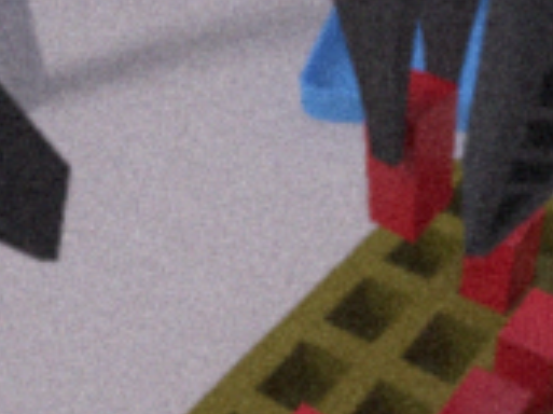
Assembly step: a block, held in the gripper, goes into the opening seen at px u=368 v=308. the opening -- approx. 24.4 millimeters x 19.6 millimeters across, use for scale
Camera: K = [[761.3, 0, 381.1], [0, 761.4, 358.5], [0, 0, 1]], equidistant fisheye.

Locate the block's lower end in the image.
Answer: (410, 211)
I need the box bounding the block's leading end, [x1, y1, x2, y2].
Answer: [368, 181, 451, 243]
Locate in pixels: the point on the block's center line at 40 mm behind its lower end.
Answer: (411, 110)
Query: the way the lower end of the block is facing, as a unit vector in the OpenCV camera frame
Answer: [0.02, 0.54, 0.84]
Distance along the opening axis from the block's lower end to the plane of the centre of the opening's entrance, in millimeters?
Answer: 28 mm
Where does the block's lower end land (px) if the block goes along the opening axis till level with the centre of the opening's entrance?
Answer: (409, 275)
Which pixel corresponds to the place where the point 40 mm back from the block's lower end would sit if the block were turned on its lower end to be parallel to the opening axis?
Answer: (412, 100)
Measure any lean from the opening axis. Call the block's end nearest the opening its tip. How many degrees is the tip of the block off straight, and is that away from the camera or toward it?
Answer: 7°, away from the camera
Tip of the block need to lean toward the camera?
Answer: Yes
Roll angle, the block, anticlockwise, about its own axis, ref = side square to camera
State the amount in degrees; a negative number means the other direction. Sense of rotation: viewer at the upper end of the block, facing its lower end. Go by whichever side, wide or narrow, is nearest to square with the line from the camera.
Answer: -33
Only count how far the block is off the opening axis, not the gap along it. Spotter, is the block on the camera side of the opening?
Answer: No
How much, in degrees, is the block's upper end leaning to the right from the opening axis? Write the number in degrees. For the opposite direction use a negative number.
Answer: 0
